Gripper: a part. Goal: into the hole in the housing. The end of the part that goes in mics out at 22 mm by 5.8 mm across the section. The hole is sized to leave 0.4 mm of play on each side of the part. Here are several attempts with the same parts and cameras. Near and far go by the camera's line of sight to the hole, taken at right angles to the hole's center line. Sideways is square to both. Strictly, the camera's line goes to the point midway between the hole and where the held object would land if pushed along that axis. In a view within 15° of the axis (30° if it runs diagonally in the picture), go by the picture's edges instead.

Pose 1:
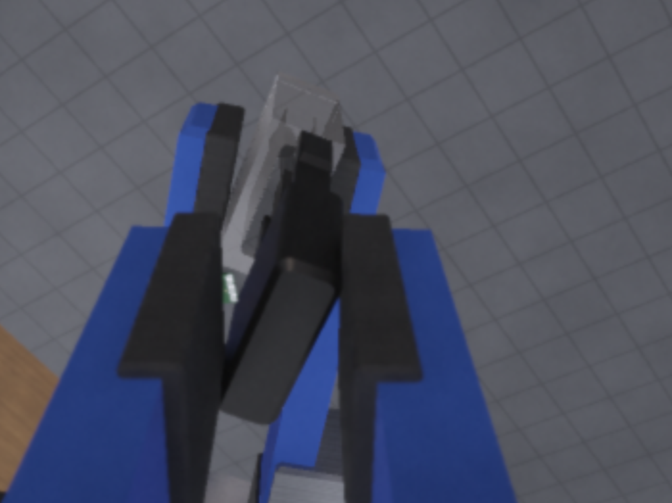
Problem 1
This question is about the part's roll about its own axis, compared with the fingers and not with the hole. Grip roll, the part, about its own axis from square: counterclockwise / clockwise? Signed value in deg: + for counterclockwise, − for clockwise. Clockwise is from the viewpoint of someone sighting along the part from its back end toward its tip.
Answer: -21
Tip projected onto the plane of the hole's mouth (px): [296, 177]
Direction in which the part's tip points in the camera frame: [0.06, -0.44, 0.90]

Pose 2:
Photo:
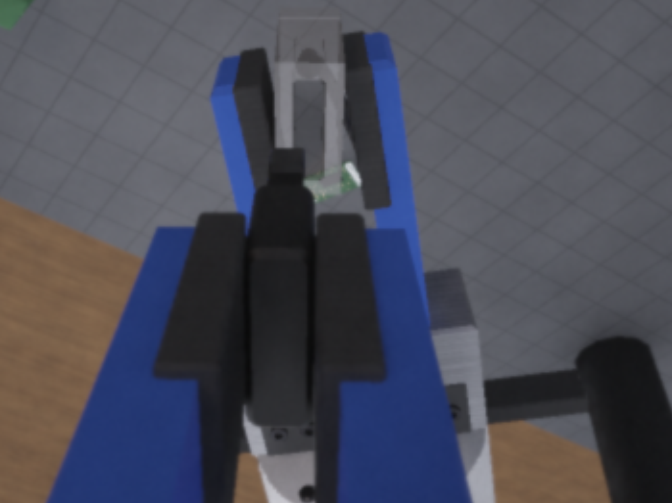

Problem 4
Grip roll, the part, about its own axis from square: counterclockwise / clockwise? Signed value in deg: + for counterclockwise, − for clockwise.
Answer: 0
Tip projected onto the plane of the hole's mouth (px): [290, 130]
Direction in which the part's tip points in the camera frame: [0.02, -0.35, 0.94]

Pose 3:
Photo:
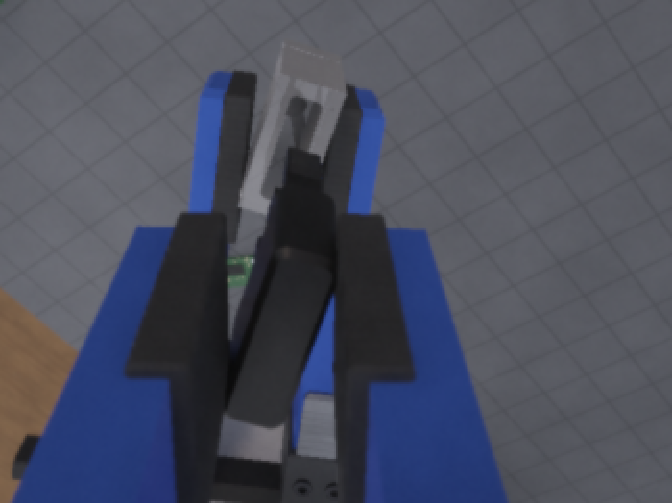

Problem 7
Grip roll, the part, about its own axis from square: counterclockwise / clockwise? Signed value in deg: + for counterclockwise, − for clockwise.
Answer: -17
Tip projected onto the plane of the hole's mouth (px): [290, 152]
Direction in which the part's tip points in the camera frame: [0.02, -0.35, 0.94]

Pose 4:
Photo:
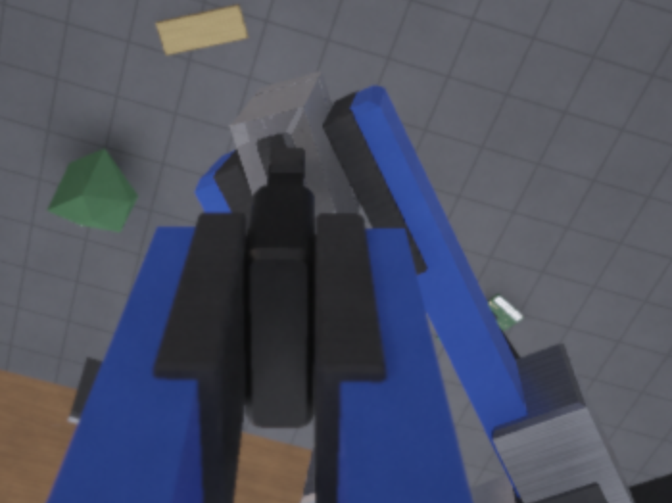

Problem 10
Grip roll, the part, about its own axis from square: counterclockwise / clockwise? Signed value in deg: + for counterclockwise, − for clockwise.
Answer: 0
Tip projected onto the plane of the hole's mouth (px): [290, 195]
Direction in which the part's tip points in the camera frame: [0.02, -0.35, 0.94]

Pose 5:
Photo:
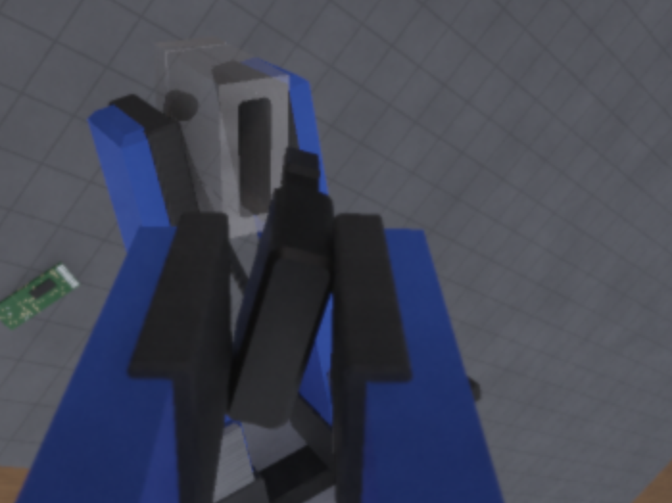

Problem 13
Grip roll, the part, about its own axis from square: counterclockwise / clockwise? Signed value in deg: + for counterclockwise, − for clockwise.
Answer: -15
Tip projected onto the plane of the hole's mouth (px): [259, 180]
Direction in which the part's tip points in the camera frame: [0.02, -0.35, 0.94]

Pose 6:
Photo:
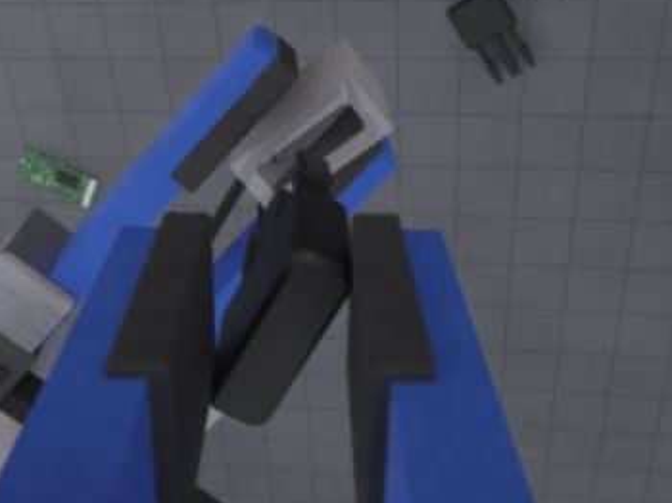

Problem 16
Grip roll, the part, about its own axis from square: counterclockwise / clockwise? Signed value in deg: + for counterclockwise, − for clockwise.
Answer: -28
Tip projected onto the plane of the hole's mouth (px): [289, 162]
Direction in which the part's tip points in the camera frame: [0.02, -0.35, 0.94]

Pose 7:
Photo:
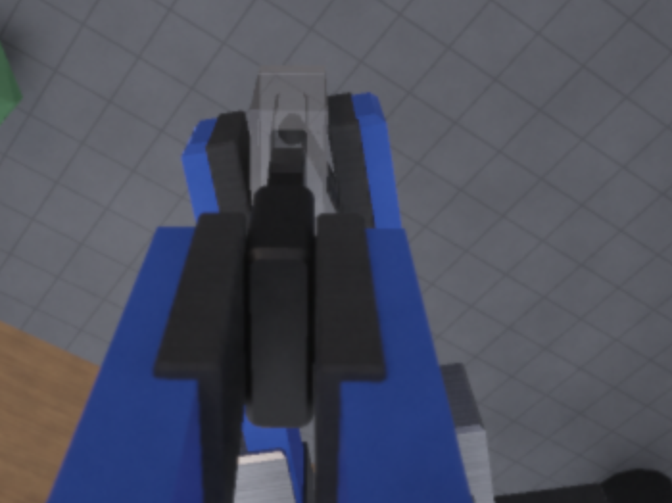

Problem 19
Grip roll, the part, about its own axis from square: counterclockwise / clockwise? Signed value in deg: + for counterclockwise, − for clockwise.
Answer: 0
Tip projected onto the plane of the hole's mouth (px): [288, 189]
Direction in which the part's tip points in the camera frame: [0.02, -0.35, 0.94]

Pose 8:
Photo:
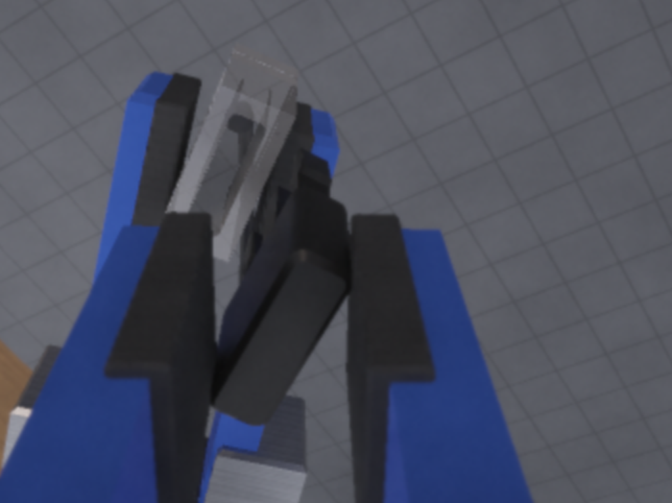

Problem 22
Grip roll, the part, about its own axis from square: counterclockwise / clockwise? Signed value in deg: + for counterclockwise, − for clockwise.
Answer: -27
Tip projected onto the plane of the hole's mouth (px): [287, 201]
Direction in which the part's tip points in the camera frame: [0.02, -0.35, 0.94]
